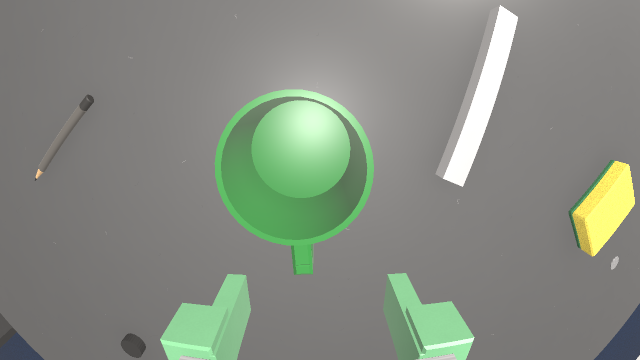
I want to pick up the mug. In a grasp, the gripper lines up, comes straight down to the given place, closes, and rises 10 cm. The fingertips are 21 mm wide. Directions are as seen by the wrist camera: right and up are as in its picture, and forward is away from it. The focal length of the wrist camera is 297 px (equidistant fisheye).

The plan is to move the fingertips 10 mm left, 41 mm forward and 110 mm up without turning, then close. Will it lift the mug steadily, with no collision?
No

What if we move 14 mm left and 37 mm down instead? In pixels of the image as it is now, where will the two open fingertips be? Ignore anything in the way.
(229, 352) and (354, 356)

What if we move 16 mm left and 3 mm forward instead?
(220, 288) and (352, 290)

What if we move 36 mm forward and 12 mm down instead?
(263, 289) and (371, 288)

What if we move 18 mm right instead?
(285, 294) and (420, 289)

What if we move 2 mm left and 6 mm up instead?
(244, 281) and (382, 280)

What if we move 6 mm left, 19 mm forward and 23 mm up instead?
(245, 239) and (369, 239)

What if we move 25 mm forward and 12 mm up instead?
(257, 257) and (376, 257)
